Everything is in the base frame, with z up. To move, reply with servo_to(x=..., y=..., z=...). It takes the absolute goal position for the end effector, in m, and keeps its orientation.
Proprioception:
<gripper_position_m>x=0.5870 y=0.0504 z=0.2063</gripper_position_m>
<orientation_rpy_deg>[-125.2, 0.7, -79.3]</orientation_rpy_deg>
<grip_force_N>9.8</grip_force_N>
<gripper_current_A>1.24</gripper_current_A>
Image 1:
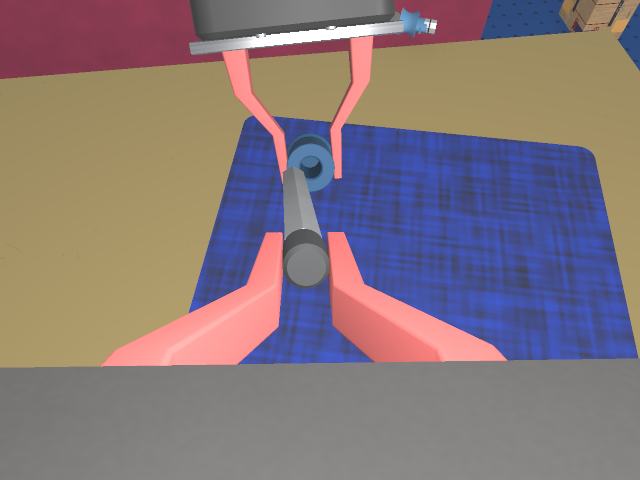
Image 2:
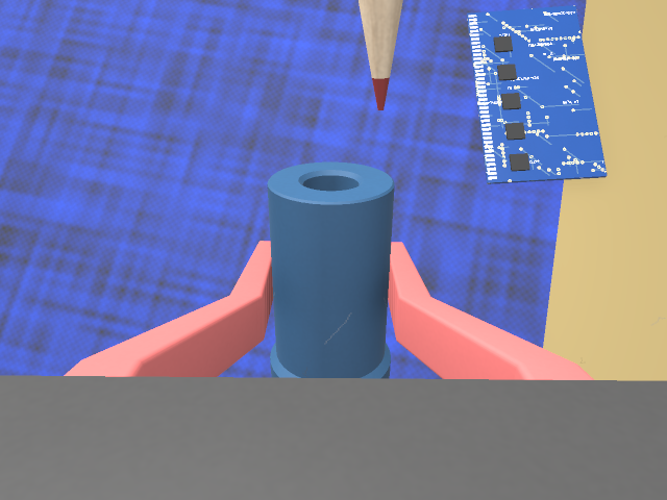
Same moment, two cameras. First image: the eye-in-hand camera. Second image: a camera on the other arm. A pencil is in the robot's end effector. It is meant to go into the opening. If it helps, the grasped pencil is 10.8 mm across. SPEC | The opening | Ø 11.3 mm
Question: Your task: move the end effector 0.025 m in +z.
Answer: servo_to(x=0.5870, y=0.0504, z=0.2313)
